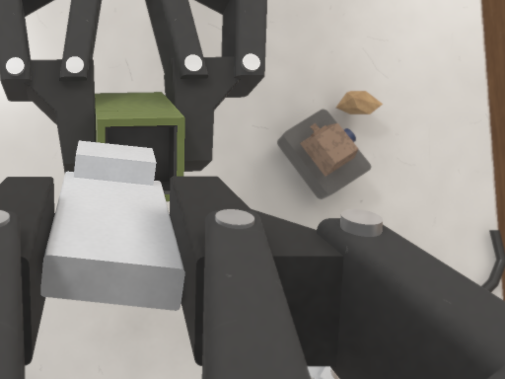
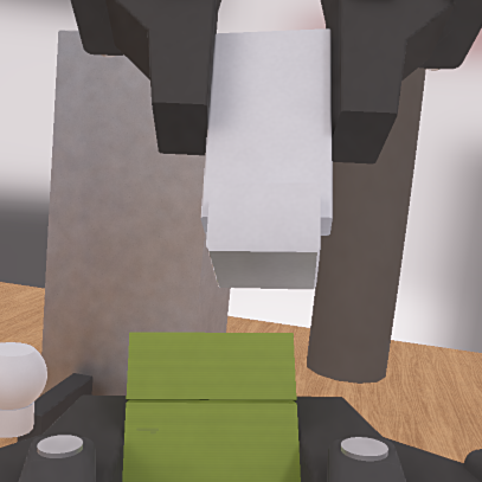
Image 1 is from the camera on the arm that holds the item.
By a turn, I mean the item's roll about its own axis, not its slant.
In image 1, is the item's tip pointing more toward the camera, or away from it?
Away

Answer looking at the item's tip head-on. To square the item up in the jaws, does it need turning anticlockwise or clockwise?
Clockwise

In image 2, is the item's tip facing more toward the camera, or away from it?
Toward

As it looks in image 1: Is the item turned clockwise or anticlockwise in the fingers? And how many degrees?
Clockwise, 6°
